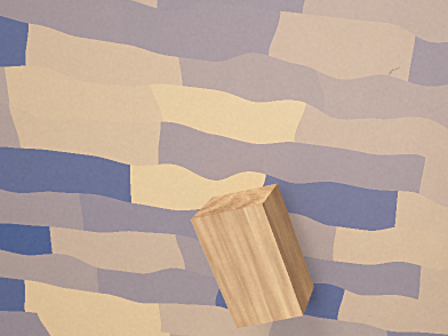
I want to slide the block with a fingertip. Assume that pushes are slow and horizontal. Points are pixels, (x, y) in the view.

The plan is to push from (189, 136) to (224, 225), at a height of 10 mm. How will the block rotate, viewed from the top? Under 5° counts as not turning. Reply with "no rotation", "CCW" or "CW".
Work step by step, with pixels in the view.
In the view, it goes mostly down.
The center of mass is at (257, 255).
The push's line passes left of the center of mass.
Pushing down, left of the center of mass, turns it counterclockwise.
Answer: CCW
